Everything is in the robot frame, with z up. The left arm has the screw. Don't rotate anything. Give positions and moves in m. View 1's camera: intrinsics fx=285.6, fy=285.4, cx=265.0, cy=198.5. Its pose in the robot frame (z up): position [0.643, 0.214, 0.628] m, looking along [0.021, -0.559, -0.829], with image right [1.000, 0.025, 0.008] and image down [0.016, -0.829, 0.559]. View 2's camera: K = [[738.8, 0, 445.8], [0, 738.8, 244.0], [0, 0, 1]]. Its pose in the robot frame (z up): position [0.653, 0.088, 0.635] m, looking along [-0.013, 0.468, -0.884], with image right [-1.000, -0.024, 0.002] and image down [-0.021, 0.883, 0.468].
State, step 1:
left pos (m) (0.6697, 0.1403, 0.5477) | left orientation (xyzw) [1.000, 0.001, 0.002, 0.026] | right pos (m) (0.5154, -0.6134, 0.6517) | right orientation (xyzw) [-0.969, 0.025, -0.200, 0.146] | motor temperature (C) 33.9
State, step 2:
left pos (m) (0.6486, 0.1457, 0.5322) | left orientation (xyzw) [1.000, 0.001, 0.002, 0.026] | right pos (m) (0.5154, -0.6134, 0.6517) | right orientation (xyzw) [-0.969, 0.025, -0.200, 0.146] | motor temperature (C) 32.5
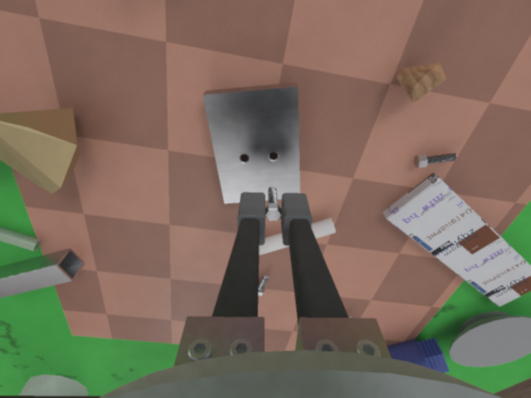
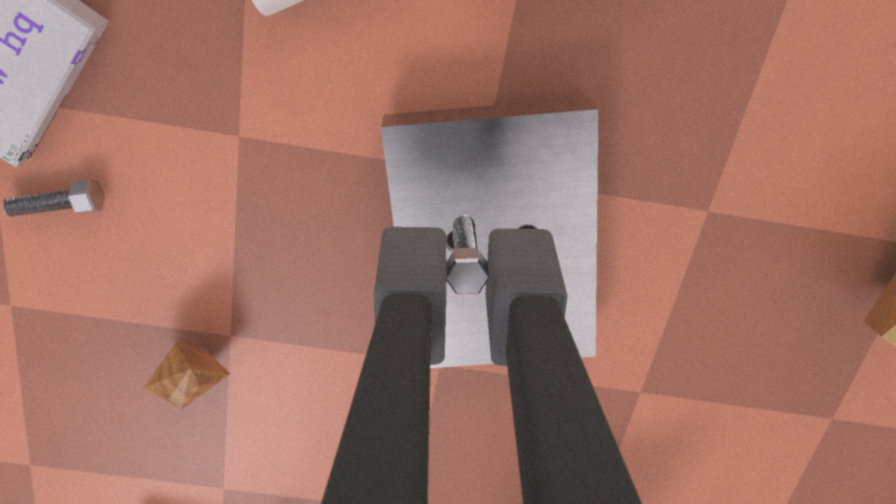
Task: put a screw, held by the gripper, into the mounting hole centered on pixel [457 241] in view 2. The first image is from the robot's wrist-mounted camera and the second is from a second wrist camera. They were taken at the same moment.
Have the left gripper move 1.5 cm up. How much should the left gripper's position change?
(0.0000, 0.0000, 0.0150)

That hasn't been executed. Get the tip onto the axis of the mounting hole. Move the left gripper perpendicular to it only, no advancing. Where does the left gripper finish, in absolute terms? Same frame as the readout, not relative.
(0.6492, 0.1560, 0.5322)
